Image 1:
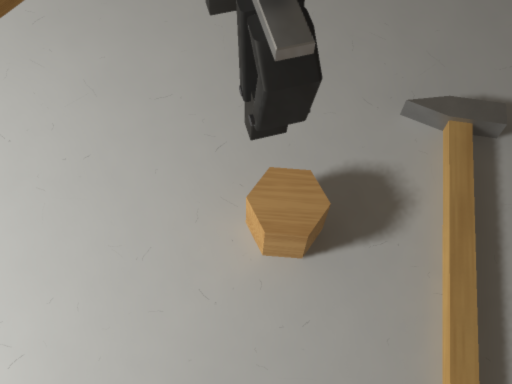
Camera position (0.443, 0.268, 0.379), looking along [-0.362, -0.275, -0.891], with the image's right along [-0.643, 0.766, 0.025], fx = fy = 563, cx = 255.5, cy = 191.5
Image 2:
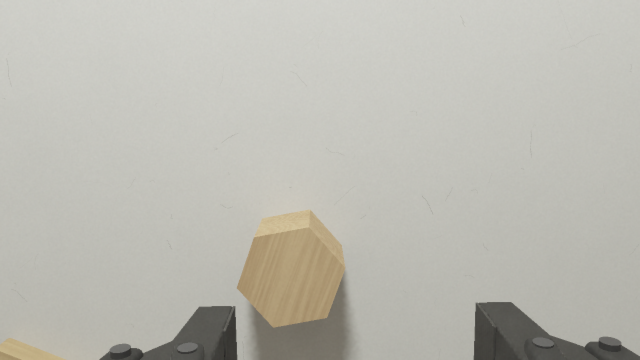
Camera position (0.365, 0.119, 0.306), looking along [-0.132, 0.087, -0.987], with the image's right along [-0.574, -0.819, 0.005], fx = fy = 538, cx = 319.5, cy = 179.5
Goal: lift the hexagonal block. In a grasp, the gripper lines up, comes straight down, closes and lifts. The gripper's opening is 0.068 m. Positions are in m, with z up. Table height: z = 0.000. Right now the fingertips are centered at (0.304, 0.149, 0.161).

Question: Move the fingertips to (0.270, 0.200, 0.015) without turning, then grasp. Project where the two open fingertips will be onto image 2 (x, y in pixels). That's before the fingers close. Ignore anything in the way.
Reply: (237, 314) and (357, 313)

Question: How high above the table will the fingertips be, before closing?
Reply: 0.015 m

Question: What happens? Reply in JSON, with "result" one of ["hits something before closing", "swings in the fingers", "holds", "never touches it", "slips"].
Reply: {"result": "slips"}

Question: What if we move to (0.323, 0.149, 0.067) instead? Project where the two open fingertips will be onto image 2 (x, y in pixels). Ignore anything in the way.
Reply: (242, 211) and (392, 209)

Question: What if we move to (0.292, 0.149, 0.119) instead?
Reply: (273, 309) and (459, 307)

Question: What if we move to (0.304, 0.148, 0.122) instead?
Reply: (255, 284) and (446, 281)

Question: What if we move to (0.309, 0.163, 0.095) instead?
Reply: (226, 271) and (393, 269)
